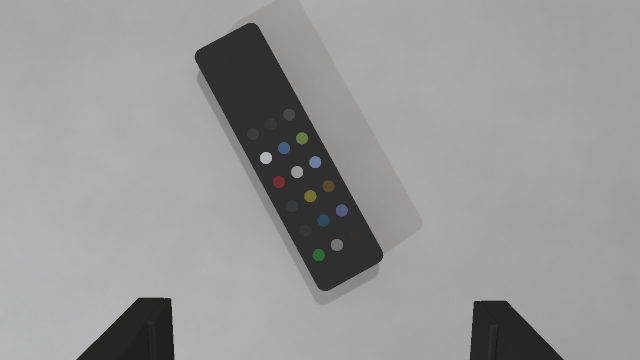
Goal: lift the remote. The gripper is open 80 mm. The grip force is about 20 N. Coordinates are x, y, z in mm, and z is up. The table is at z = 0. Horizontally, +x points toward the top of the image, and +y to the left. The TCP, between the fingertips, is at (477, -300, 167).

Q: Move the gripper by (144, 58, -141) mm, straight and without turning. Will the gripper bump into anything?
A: No

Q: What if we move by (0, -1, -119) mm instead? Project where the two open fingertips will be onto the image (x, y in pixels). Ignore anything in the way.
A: (245, 278) and (401, 279)
